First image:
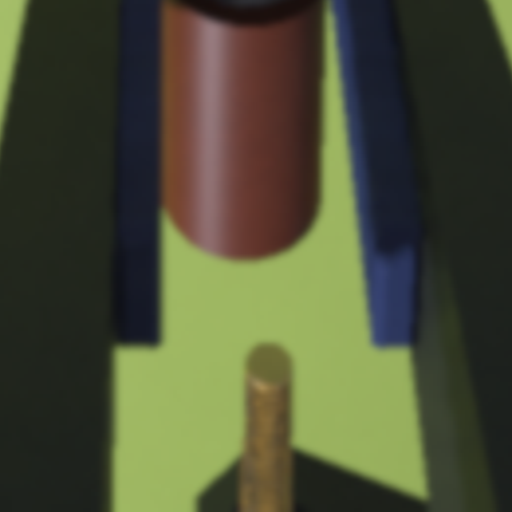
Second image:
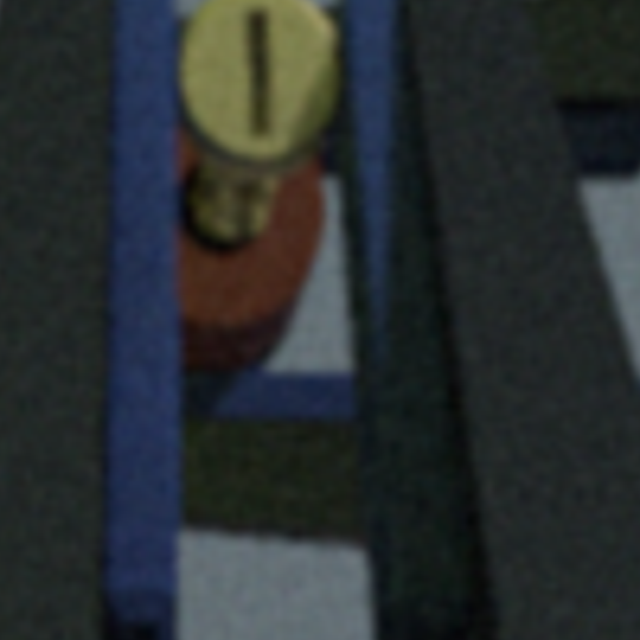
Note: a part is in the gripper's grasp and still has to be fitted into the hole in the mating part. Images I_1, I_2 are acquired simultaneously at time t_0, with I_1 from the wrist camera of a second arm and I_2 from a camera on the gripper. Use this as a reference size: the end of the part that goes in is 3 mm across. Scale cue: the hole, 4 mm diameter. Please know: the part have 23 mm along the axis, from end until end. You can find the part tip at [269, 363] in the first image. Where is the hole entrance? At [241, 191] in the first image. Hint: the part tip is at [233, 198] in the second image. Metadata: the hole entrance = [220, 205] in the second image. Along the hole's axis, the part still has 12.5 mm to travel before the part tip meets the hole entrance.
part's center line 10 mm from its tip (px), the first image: [266, 492]
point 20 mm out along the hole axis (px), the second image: [238, 111]
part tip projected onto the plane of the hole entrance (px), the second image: [222, 250]
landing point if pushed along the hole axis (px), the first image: [272, 192]

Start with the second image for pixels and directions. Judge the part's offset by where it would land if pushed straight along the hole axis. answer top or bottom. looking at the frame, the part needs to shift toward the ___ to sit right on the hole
top

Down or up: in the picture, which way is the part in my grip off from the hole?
down
